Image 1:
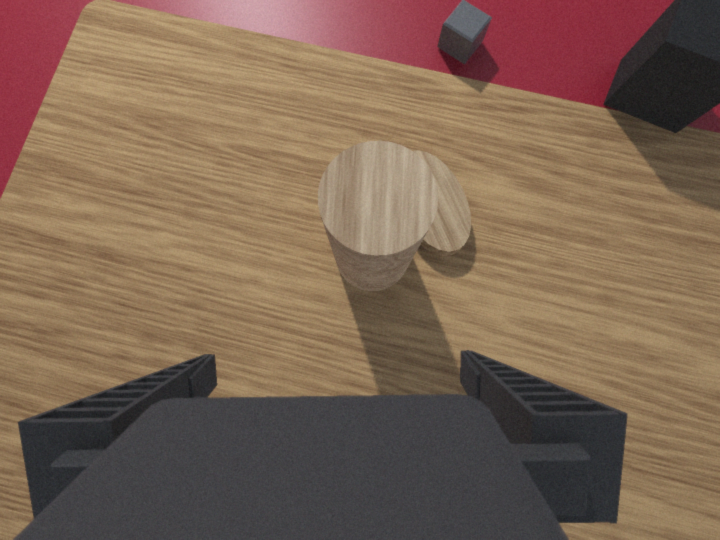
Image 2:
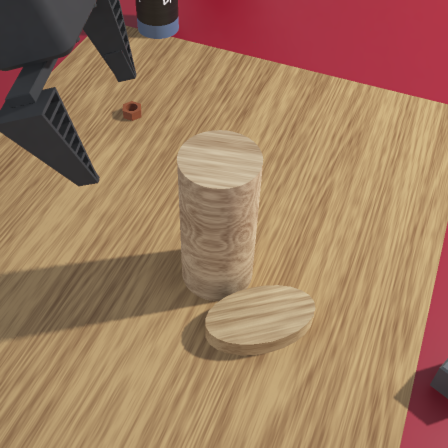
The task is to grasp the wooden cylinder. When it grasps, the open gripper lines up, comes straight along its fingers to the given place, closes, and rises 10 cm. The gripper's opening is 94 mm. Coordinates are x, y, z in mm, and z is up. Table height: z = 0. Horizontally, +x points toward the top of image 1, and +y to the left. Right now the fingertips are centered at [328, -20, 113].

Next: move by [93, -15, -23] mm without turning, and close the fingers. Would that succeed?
Yes

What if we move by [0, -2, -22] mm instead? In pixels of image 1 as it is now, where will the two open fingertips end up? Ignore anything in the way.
[239, 366] and [453, 363]

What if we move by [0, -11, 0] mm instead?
[244, 369] and [488, 366]

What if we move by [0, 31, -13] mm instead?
[153, 367] and [378, 364]

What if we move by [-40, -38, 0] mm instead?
[312, 481] and [569, 478]
